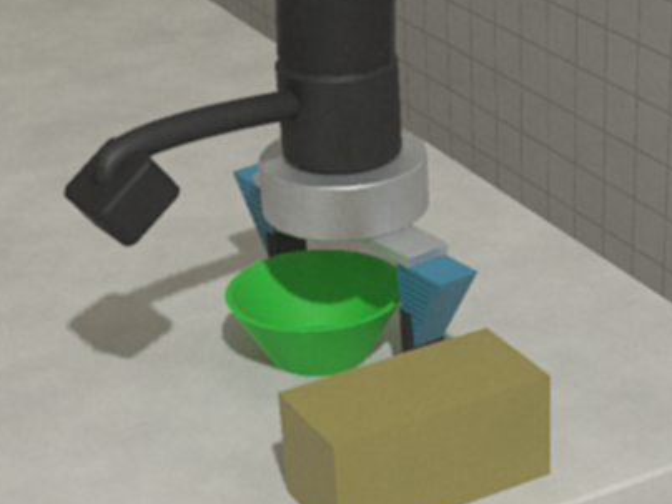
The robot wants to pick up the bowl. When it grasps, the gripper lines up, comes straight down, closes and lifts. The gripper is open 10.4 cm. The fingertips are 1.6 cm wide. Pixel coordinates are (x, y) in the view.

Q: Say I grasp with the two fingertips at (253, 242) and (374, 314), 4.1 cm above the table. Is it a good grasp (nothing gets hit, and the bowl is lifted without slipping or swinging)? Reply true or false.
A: false
